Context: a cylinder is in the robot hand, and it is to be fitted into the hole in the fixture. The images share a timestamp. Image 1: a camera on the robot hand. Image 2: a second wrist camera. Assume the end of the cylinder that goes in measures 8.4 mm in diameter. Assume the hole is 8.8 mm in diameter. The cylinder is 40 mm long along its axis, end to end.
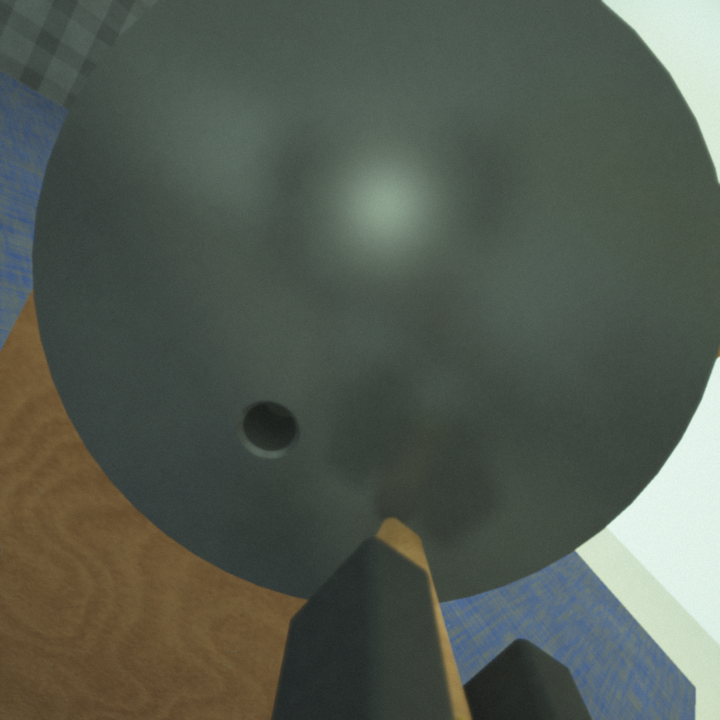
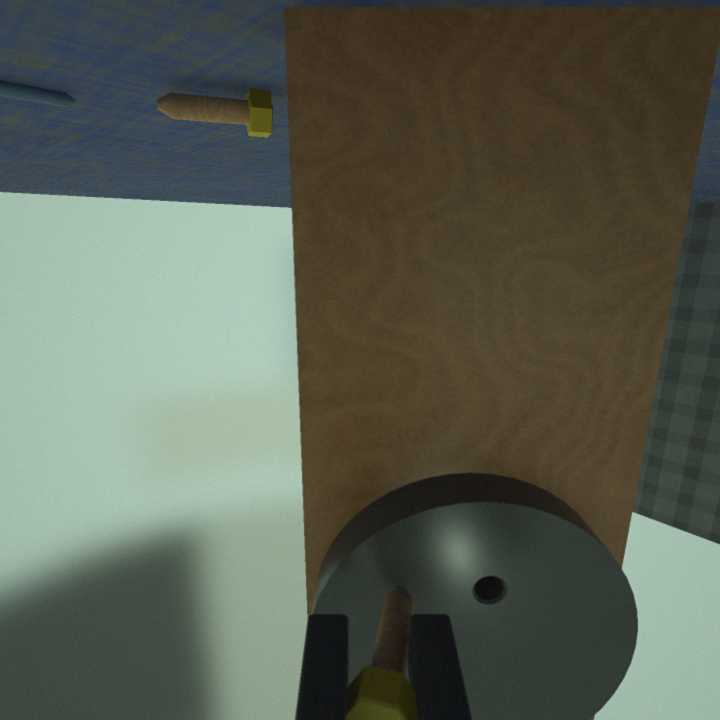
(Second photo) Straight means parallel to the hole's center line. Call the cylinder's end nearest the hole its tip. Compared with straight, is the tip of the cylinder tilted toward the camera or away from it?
The tip is tilted 4° away from the camera.
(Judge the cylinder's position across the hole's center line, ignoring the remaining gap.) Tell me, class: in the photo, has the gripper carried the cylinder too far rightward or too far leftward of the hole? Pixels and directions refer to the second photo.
It has carried it too far leftward.
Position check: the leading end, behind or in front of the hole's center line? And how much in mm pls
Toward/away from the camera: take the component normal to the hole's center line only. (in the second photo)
In front, 7.2 mm
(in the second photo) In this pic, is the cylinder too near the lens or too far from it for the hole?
Too near
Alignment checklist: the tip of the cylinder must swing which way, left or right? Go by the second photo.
left
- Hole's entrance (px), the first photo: [268, 430]
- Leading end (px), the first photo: [390, 523]
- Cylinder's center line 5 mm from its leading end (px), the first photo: [395, 547]
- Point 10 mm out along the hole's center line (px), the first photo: [250, 463]
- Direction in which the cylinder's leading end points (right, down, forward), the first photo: [-0.11, -0.46, 0.88]
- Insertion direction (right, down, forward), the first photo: [0.05, -0.33, 0.94]
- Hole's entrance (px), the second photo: [489, 590]
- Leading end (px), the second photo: [401, 589]
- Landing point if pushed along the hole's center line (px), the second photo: [401, 588]
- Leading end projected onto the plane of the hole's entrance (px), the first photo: [390, 520]
